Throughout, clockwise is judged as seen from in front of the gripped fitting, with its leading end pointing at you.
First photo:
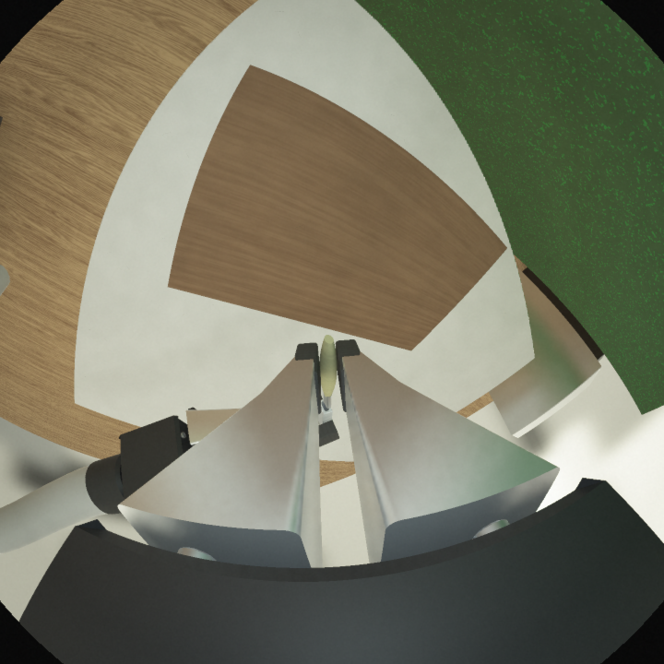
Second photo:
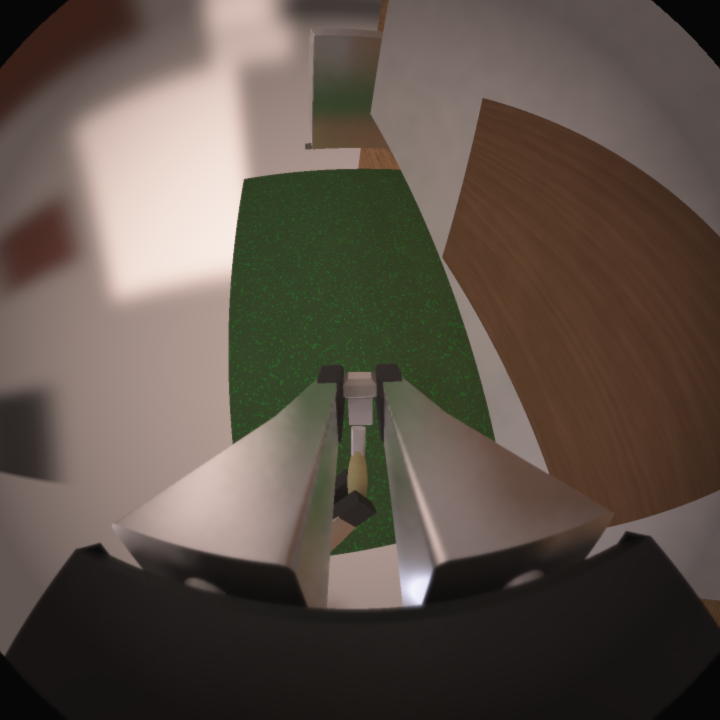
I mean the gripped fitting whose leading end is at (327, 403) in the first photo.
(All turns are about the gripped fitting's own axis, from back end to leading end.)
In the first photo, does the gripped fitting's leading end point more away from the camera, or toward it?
Away

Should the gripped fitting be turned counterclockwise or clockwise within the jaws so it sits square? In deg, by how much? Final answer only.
23.3° counterclockwise

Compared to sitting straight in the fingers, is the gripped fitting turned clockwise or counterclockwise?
Clockwise
